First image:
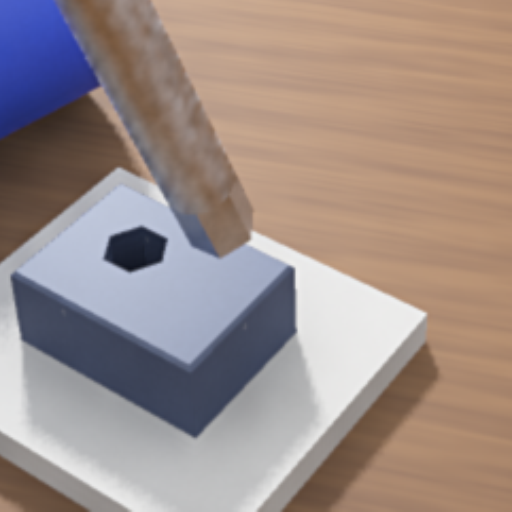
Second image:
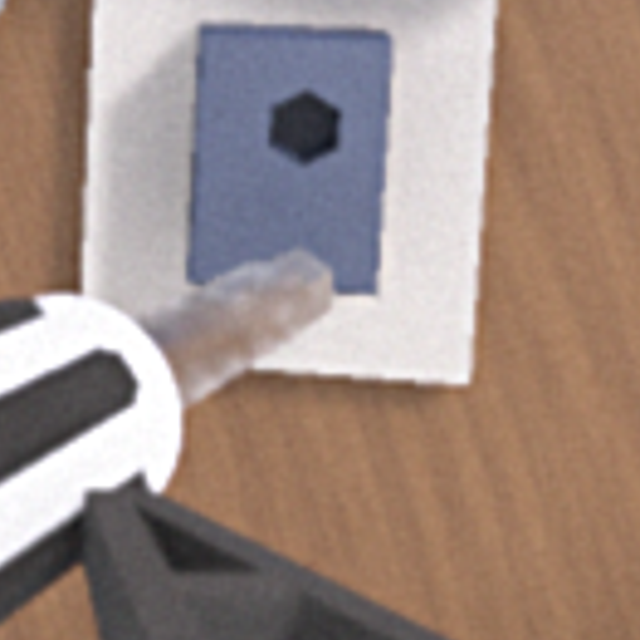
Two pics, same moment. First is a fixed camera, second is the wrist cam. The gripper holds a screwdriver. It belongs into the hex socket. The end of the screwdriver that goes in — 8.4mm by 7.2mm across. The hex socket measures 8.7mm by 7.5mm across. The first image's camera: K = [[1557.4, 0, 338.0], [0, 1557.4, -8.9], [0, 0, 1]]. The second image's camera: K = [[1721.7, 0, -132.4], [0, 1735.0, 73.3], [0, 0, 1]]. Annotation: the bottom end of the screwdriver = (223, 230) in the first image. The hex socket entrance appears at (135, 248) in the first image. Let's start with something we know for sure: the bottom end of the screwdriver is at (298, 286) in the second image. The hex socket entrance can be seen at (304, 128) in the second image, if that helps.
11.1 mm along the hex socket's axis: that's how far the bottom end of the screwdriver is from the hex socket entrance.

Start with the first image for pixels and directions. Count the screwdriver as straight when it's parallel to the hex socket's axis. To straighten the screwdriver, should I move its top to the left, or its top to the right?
Top to the right

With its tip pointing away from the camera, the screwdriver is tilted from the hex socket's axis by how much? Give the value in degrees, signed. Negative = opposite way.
13.1

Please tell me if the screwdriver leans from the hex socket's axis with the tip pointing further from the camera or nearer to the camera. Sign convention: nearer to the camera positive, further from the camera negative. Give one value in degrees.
-13.1

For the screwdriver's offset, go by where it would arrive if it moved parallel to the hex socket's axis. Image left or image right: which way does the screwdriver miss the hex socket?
Image right

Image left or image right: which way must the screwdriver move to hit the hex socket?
Image left

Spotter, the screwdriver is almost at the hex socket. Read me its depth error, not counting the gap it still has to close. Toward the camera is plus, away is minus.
+10 mm

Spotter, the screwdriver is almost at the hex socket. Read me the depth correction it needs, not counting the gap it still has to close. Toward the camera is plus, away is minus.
-10 mm
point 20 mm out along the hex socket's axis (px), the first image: (122, 124)
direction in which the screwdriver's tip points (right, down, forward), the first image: [0.22, 0.64, 0.73]
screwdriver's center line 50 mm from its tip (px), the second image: (123, 382)
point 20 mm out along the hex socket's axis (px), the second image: (318, 156)
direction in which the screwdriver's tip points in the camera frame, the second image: [0.50, -0.04, 0.87]
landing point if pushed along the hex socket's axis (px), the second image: (292, 263)
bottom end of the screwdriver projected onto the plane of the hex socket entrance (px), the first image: (228, 299)
